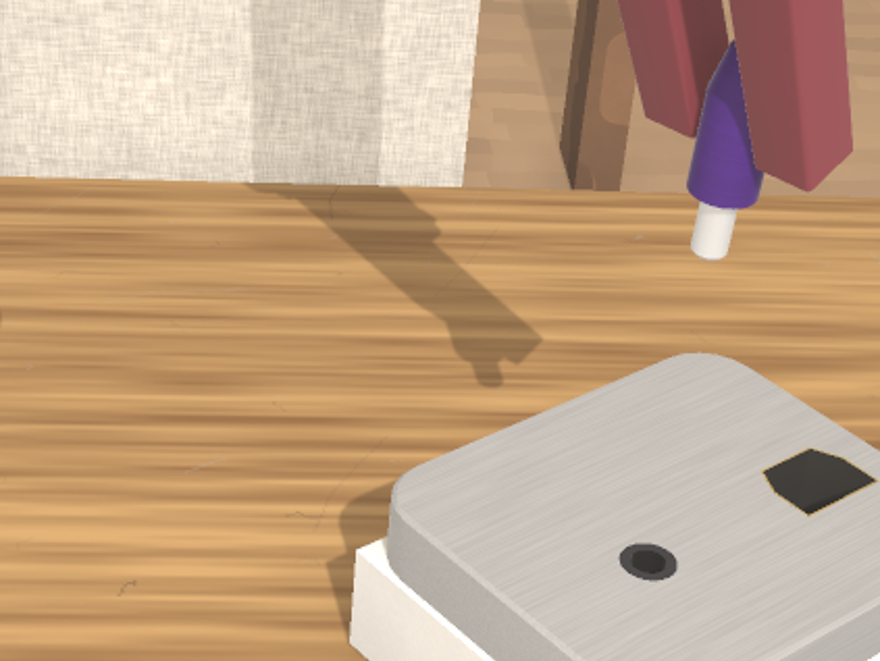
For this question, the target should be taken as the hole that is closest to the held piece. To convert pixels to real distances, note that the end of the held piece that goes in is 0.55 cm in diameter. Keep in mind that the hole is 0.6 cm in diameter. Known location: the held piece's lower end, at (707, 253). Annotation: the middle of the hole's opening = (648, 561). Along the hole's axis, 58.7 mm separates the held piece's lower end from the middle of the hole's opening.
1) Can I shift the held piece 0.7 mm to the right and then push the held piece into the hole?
Not yet. That move goes the wrong way. Swing the held piece's tail end 2° to the left, pivoting on its leading end. Shift the held piece 0.7 mm to the left. Then slide it straight in.

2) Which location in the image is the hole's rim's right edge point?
(666, 565)

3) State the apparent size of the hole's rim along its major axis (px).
37 px

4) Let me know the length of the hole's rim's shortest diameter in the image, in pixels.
23 px

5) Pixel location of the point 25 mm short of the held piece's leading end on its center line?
(742, 104)

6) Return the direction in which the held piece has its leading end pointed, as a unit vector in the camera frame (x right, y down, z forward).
[-0.09, 0.80, 0.59]

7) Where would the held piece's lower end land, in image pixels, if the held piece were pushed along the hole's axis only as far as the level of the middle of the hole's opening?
(653, 561)

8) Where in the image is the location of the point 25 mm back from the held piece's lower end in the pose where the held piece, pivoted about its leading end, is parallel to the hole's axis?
(734, 101)

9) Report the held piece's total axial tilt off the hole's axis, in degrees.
3°
